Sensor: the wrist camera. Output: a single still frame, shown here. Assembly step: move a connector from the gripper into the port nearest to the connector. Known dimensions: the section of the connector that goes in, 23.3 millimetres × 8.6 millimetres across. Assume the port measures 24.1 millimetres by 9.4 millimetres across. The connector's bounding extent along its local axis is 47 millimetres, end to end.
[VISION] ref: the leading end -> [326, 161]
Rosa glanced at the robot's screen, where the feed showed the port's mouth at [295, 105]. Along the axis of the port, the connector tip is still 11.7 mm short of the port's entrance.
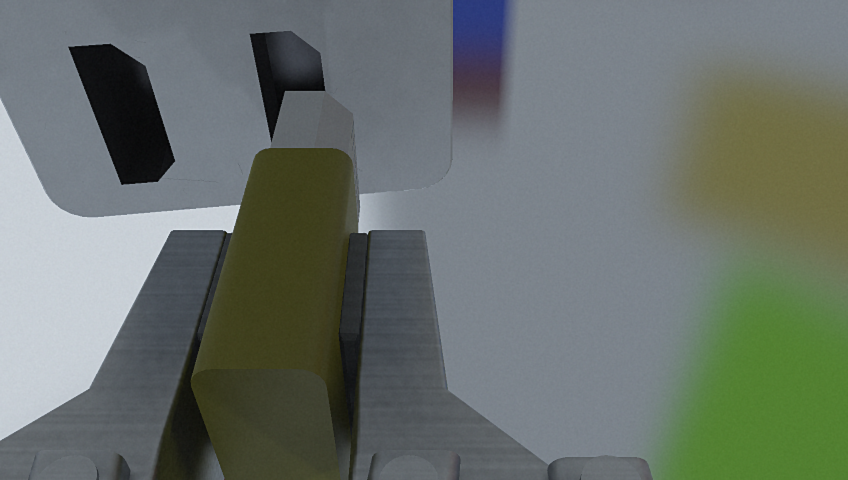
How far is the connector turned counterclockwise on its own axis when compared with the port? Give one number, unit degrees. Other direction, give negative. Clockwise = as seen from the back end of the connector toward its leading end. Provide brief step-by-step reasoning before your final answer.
Across its leading end, its midline runs from [296, 161] to [356, 161]
Matched to the port, that would run from [296, 162] to [356, 161]
So it's rolled about 1° clockwise
Answer: -1
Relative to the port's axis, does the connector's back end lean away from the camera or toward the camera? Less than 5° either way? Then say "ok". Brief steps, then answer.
Leading end at [326, 161]
30 mm back along its center line: [300, 323]
If it were straight, that would be at [329, 321]
The difference has a component of 3.1 px away from the camera
At about 5.98 px/mm, that's 3.1 / 5.98 = 0.5 mm
Its back end leans asin(0.5 / 30) = 1° that way, so its leading end points toward the camera
Answer: ok
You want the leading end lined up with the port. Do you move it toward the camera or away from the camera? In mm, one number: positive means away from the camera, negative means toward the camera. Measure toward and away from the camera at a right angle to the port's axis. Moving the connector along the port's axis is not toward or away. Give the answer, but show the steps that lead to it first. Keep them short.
Leading end at [326, 161], port at [295, 105]
Gap along the axis ≈ 11.7 mm
Pushed straight in, it lands at [325, 116]
Its miss has a component of 10.2 px away from the camera
Scale that way ≈ 5.64 px/mm
Offset = 10.2 / 5.64 = 1.8 mm
Answer: -1.8
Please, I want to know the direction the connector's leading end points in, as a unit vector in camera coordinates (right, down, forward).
[0.00, -0.68, 0.73]
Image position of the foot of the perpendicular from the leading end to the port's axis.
[294, 150]
